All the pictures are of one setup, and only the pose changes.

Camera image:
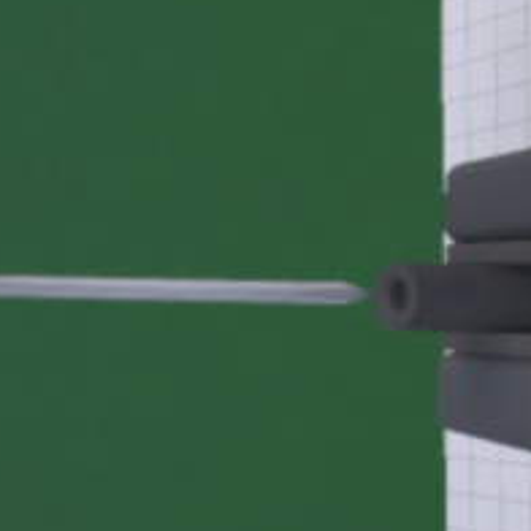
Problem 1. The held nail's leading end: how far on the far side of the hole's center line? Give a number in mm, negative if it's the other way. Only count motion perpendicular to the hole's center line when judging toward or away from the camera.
-0.3

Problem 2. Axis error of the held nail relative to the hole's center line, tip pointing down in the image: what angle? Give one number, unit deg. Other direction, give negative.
0

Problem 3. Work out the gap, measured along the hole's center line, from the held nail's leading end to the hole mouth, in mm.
2.5

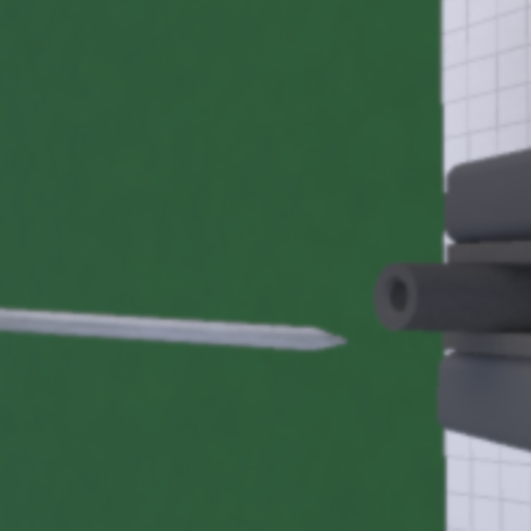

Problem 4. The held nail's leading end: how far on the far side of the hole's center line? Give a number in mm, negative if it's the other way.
-7.1

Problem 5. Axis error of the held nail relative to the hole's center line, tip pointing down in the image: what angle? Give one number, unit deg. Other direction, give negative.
2

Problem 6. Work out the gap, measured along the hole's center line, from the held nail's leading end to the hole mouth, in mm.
9.3

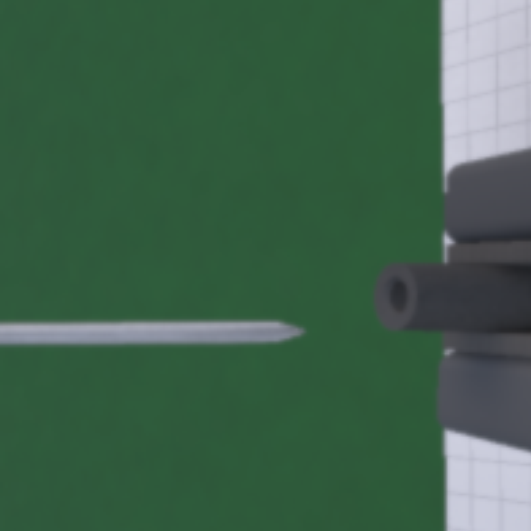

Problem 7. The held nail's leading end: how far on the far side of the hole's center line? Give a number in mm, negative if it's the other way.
0.6

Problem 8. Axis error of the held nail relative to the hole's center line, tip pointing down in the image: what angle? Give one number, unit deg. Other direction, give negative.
-2

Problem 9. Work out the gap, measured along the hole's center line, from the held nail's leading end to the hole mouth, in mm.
9.3
